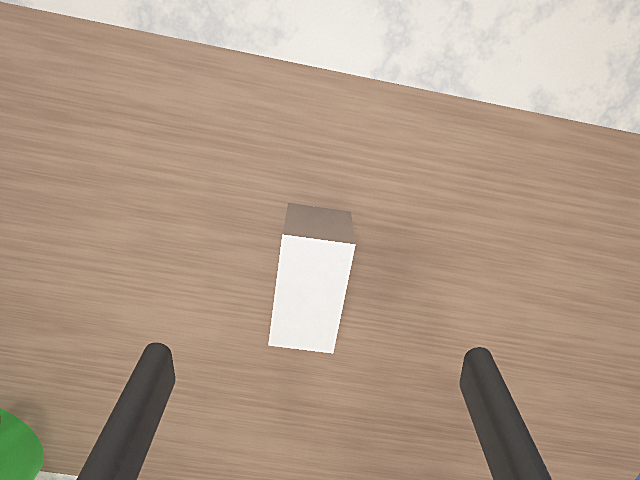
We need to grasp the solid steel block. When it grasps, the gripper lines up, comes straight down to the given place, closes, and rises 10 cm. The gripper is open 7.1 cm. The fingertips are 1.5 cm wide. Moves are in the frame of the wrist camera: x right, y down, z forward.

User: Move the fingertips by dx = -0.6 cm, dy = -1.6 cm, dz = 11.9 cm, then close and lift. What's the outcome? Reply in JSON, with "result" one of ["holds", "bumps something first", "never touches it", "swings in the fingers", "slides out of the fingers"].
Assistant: {"result": "holds"}

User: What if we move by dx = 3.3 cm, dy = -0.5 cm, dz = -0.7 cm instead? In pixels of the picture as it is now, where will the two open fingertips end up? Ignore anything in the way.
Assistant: [305, 350] and [610, 355]

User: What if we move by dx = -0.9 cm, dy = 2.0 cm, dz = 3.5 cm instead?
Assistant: [179, 398] and [399, 401]

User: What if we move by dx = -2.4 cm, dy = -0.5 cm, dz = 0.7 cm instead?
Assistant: [90, 337] and [361, 341]

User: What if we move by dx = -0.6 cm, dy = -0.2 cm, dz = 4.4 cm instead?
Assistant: [197, 323] and [405, 326]
